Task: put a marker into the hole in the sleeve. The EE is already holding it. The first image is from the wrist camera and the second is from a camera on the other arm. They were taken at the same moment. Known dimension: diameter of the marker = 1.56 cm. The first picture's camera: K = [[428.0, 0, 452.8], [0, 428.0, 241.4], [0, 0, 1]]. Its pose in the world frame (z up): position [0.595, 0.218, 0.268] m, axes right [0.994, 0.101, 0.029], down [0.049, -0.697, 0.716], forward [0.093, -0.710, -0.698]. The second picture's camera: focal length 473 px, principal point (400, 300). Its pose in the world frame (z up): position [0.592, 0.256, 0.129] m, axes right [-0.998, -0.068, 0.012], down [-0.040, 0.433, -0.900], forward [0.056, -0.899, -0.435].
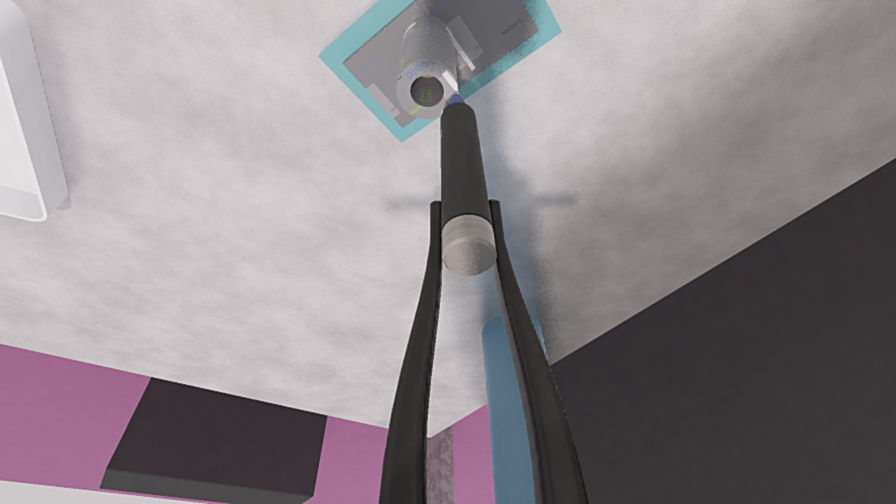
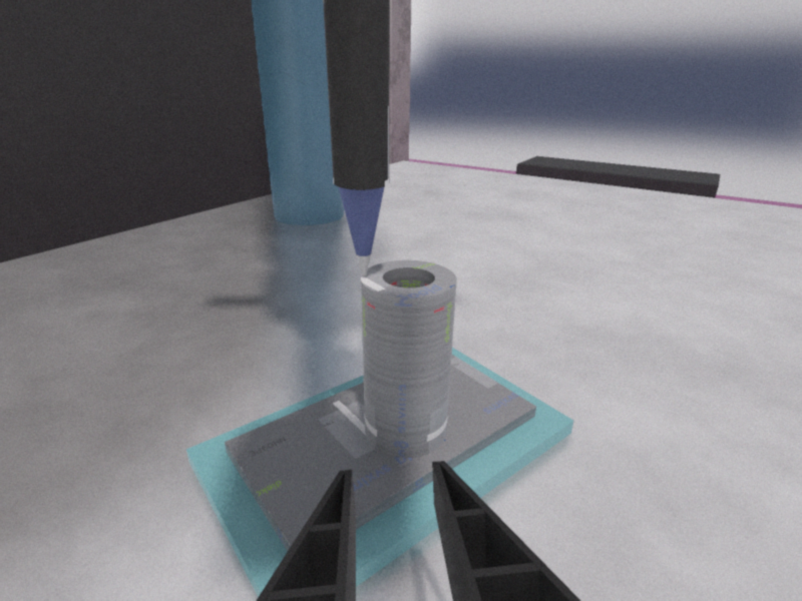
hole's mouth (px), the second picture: (408, 277)
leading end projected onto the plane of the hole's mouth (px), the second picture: (364, 277)
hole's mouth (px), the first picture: (427, 91)
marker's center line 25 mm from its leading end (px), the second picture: (361, 195)
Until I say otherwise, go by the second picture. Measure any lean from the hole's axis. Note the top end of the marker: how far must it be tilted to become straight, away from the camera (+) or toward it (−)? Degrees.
3°
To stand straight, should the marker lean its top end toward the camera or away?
away
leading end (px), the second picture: (364, 274)
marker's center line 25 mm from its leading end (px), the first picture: (457, 115)
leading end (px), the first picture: (455, 92)
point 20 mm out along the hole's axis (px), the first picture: (426, 112)
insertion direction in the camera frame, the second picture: [-0.01, 0.90, 0.44]
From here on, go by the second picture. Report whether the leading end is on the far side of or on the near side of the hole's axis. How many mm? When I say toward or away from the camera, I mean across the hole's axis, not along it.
0.1 mm to the near side
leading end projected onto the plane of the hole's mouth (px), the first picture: (455, 91)
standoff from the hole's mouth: 0.8 mm
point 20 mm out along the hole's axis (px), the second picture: (410, 214)
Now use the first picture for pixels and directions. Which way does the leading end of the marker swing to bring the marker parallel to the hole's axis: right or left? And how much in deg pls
0 degrees
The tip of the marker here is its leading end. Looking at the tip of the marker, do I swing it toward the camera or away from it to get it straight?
Toward
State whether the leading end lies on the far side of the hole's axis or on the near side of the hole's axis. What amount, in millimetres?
0.0 mm
